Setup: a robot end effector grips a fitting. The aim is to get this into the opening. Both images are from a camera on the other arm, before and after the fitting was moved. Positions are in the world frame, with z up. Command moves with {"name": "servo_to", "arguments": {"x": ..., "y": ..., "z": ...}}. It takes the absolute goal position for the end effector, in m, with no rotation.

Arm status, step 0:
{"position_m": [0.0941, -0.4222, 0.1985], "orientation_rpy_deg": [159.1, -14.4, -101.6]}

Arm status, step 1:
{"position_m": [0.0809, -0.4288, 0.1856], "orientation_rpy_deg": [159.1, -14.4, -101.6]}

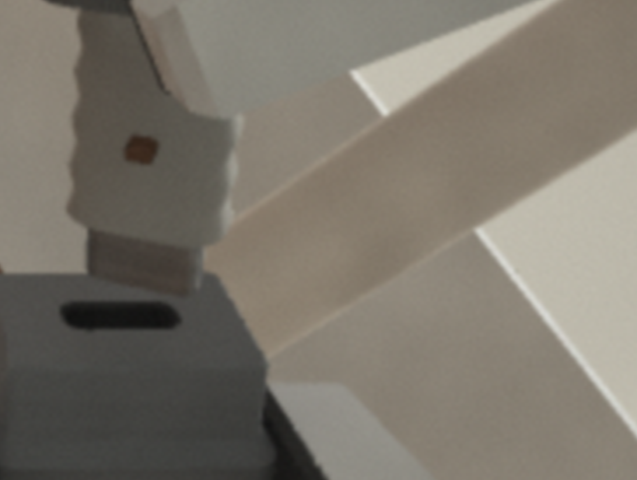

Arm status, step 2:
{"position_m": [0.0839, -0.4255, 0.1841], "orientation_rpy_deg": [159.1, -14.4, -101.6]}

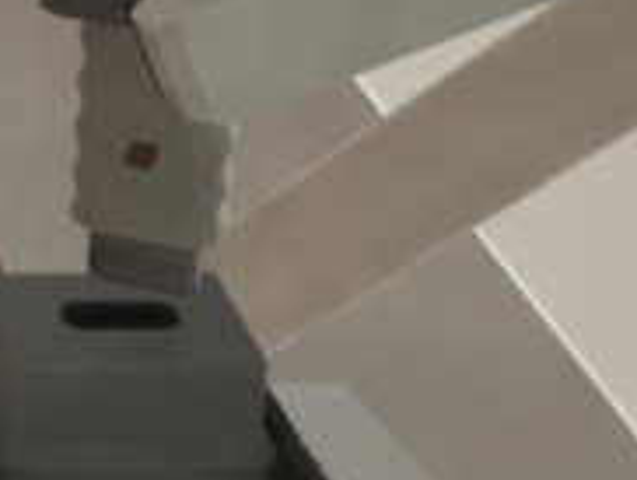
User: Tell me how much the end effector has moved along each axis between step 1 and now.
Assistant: [0.0030, 0.0033, -0.0015]

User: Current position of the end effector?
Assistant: [0.0839, -0.4255, 0.1841]
